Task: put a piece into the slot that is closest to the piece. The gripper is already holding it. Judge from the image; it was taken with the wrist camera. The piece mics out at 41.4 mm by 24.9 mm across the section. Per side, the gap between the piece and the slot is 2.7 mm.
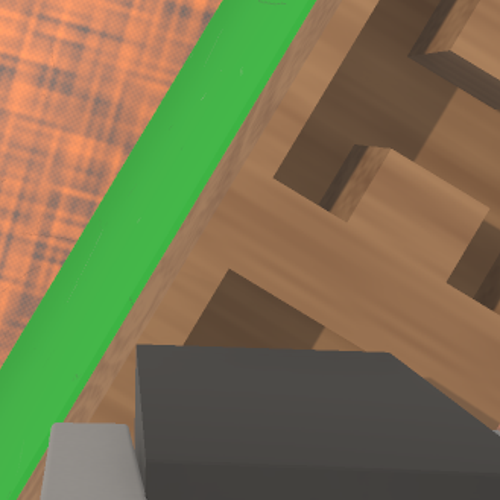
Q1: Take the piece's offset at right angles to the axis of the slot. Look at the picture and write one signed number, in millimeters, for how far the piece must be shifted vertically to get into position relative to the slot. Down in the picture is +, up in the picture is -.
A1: +0.7 mm
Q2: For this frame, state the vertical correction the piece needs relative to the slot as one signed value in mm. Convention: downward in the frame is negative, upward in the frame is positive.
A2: -0.7 mm
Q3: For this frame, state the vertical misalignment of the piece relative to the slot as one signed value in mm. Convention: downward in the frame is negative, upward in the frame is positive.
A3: +0.7 mm
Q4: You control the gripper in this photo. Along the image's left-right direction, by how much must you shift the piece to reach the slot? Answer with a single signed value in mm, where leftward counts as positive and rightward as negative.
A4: -8.4 mm
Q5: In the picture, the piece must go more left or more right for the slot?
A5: More right
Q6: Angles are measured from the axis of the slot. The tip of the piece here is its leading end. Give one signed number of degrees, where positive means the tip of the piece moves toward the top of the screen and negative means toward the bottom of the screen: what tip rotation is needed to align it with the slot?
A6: 2
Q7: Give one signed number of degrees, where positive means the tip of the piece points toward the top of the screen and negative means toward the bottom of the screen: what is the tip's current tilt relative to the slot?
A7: -2
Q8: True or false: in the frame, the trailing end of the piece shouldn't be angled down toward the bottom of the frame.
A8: False
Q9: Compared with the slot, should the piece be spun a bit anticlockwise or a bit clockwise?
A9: clockwise
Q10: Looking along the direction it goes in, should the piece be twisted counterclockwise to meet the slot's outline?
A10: No.
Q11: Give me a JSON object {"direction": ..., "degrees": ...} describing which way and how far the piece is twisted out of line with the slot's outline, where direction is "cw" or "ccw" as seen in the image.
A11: {"direction": "ccw", "degrees": 30}
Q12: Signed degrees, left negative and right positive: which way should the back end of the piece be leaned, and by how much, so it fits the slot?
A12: +4°
